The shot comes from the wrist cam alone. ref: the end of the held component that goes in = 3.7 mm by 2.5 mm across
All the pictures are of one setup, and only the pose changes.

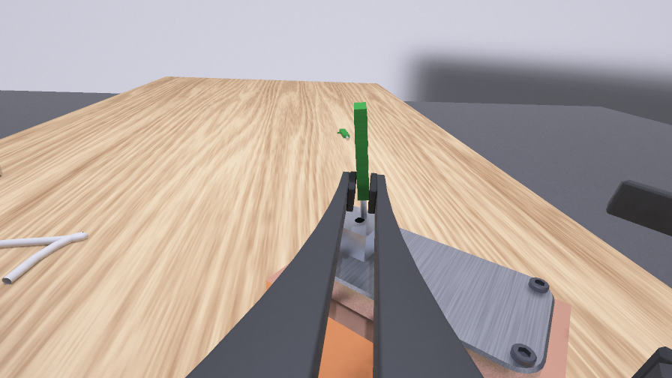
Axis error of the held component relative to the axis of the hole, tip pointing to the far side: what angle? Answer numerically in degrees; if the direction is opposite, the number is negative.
+4

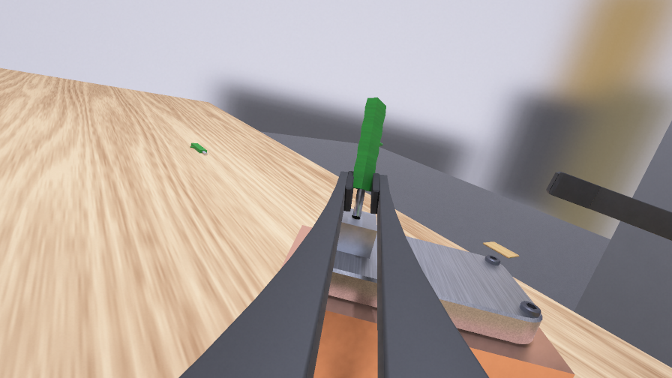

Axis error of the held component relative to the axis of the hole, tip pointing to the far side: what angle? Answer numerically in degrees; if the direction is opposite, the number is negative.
-19

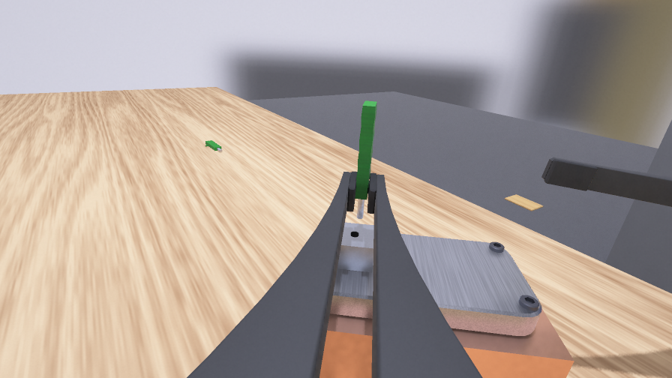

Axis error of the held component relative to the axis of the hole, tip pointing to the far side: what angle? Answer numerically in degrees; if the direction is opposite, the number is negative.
+1

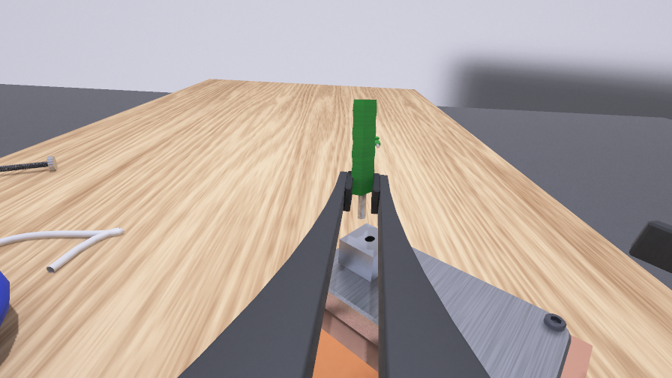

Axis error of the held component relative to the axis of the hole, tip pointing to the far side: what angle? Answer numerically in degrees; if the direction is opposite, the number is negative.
-11

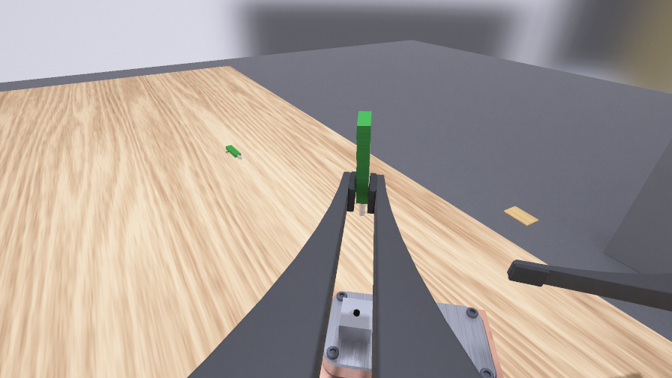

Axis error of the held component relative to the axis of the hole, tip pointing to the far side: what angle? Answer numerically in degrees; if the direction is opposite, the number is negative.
+11

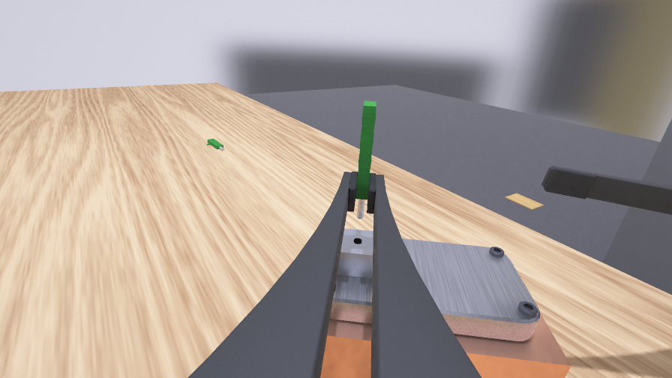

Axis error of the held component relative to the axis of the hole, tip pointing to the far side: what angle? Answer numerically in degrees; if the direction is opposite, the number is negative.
0

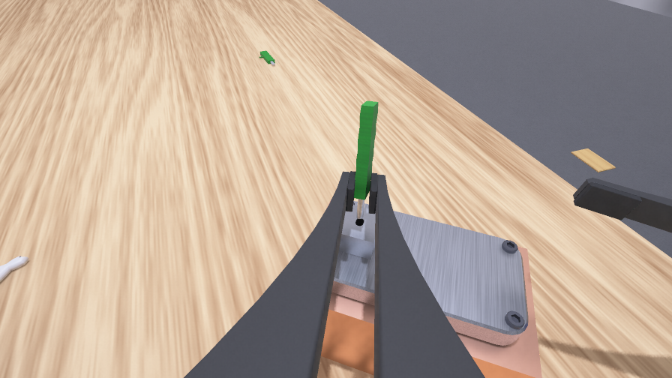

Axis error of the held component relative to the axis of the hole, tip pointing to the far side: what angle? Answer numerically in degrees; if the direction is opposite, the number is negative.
-17

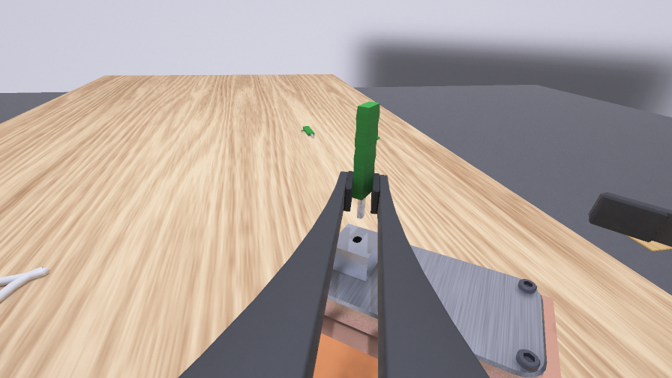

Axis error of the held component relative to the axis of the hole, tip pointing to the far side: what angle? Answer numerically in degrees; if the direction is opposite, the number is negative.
0
